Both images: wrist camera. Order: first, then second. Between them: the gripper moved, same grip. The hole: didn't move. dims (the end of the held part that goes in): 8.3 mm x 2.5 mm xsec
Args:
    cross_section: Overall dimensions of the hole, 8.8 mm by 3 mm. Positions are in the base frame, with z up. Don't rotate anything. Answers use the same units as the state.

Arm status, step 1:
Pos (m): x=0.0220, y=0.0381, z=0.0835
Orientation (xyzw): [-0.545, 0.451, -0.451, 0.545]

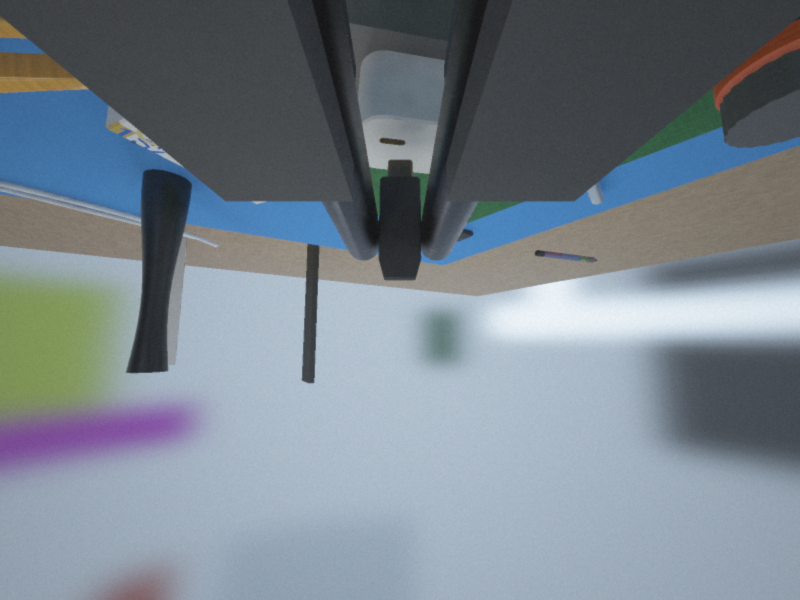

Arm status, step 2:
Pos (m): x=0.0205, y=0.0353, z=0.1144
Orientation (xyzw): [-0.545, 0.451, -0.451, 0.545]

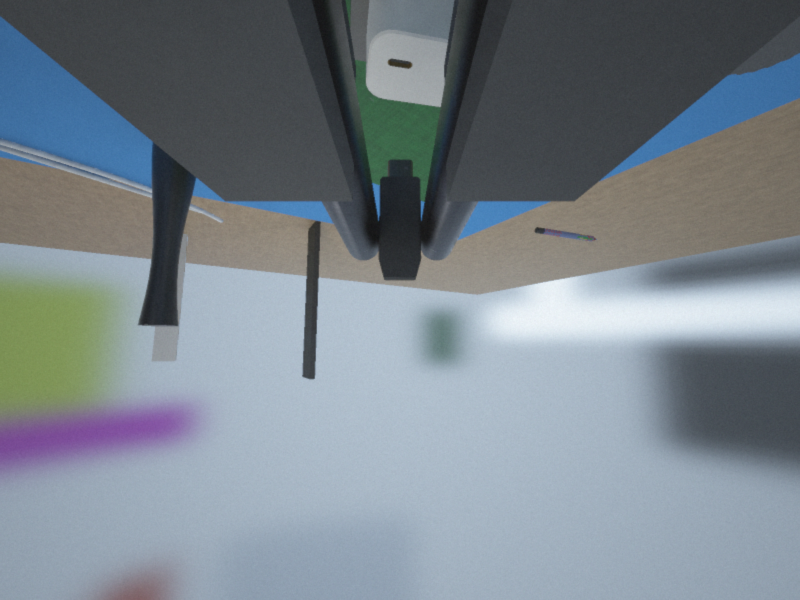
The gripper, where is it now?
x=0.0205, y=0.0353, z=0.1144
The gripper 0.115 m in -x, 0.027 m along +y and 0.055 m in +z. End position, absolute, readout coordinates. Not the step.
x=-0.0945, y=0.0623, z=0.1694
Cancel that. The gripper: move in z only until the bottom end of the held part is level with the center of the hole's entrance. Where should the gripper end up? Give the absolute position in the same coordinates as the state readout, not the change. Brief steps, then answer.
Now at x=0.0205, y=0.0353, z=0.1144
Move by x=0.0000, y=0.0000, z=-0.0366
x: 0.0205 + 0.0000 = 0.0205
y: 0.0353 + 0.0000 = 0.0353
z: 0.1144 - 0.0366 = 0.0778
Answer: x=0.0205, y=0.0353, z=0.0778
